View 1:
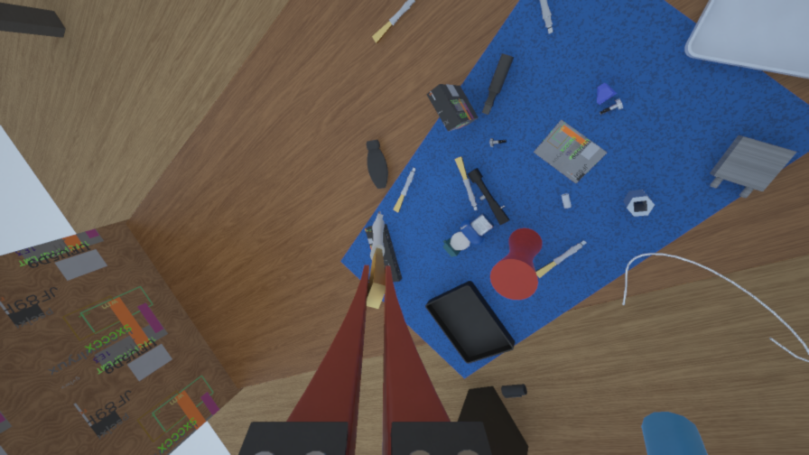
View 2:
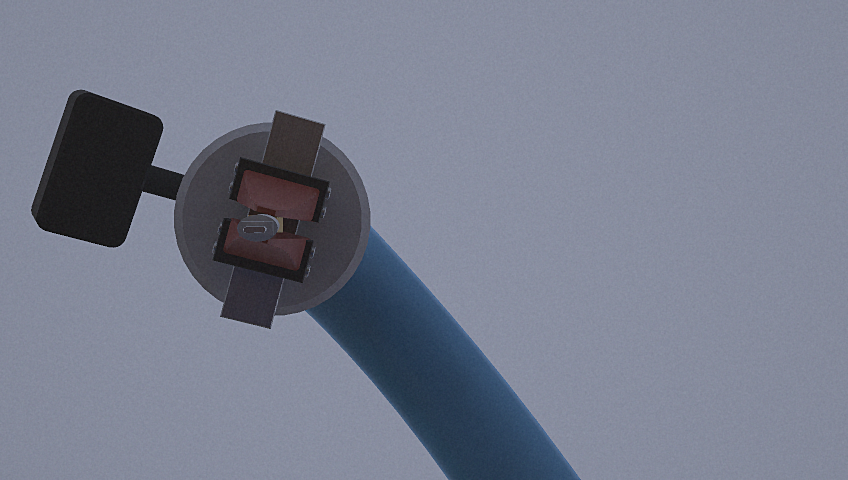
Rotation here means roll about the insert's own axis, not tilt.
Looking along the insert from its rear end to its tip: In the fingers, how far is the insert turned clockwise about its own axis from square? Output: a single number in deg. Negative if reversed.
15.9
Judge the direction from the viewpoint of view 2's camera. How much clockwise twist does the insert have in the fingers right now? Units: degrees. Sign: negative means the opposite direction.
-15.9
